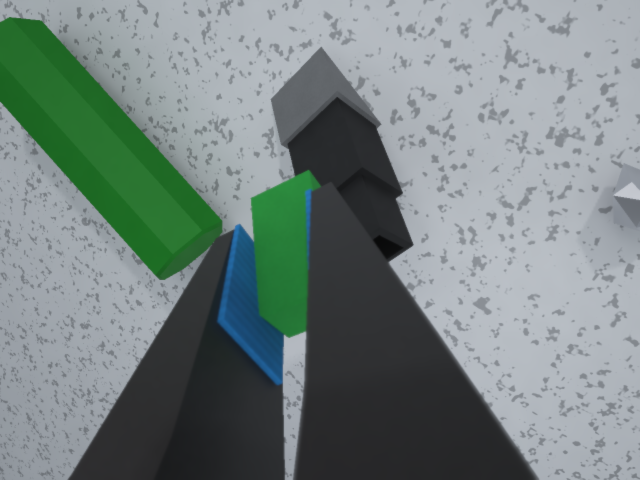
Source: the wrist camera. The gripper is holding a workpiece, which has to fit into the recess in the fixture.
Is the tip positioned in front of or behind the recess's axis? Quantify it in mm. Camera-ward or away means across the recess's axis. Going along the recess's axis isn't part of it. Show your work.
Tip at (290, 196), recess at (370, 256)
Gap along the axis ≈ 0.7 mm
Pushed straight in, it lands at (290, 194)
Its miss has a component of 80.5 px toward the viewer
Scale that way ≈ 2.41 px/mm
Offset = 80.5 / 2.41 = 33.4 mm
Final answer: 33.4 mm in front

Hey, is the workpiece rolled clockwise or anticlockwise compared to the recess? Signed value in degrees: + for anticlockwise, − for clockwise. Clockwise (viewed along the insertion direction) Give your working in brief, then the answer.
Across its tip, its midline runs from (265, 208) to (317, 184)
Matched to the recess, that would run from (271, 213) to (311, 178)
So it's rolled about 19° clockwise
Final answer: -19

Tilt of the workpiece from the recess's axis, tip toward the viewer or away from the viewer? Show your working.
If it were straight, the workpiece would be seen about 49° from end-on
It's seen about 44° from end-on
Its back end leans 49 - 44 = 5° toward the viewer, so its tip points away from the viewer
Final answer: Away

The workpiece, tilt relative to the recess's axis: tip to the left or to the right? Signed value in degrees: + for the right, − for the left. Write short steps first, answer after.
Tip at (290, 196)
20 mm back along its center line: (301, 268)
If it were straight, that would be at (307, 272)
The difference has a component of 4.4 px to the left
At about 5.16 px/mm, that's 4.4 / 5.16 = 0.9 mm
Its back end leans asin(0.9 / 20) = 3° that way, so its tip points to the right
Final answer: 3
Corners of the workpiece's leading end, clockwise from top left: (254, 196), (307, 170), (326, 196), (275, 220)
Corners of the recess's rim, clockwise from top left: (337, 264), (379, 234), (404, 247), (363, 275)
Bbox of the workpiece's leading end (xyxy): [254, 170, 326, 220]
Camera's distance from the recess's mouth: 13.4 cm
